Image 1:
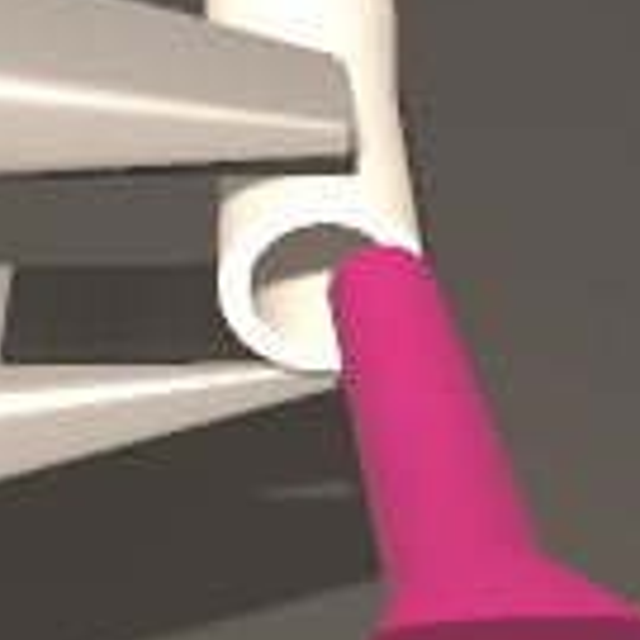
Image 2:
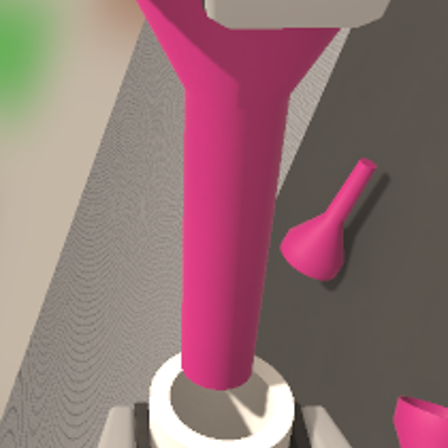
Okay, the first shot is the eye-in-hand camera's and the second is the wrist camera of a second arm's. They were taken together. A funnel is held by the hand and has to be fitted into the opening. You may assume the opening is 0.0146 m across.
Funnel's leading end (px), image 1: (380,289)
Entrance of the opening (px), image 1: (323,286)
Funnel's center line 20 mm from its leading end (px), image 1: (418,416)
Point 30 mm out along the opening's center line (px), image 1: (339,487)
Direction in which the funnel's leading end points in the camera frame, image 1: [-0.16, -0.51, 0.84]
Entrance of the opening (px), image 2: (221,397)
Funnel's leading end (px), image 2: (216,365)
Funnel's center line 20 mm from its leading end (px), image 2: (225,249)
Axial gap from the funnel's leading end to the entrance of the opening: 0.6 mm
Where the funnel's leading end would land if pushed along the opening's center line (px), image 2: (216,368)
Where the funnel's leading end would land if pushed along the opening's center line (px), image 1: (379,285)
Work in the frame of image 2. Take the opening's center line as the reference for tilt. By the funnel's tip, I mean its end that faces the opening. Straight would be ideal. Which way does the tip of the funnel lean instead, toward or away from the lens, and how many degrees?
Toward the lens, 5°
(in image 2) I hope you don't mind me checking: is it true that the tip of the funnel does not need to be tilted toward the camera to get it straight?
Yes
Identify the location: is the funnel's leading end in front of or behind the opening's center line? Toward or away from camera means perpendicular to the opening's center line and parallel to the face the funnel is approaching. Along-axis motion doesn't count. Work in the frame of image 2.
Behind
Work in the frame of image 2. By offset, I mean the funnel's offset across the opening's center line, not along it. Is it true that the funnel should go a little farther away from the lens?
No
